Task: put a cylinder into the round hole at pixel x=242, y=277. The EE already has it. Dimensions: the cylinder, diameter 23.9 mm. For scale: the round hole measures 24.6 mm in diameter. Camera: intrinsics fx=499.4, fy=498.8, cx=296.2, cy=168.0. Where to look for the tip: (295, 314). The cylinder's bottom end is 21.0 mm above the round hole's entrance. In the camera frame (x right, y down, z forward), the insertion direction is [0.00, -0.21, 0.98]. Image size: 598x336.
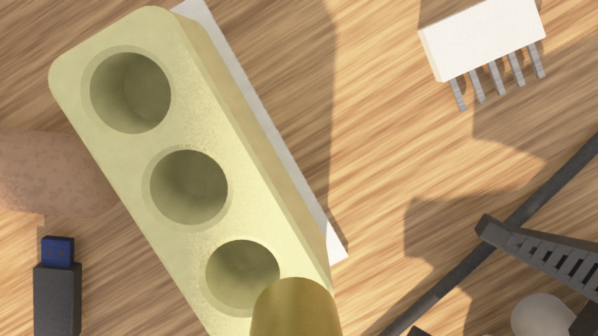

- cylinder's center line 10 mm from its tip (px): (295, 331)
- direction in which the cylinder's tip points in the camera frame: [-0.01, -0.15, 0.99]
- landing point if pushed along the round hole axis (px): (295, 282)
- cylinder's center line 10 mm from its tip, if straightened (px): (295, 333)
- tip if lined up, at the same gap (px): (234, 309)
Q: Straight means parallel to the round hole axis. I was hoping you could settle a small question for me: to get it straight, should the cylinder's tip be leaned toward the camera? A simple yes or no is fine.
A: Yes
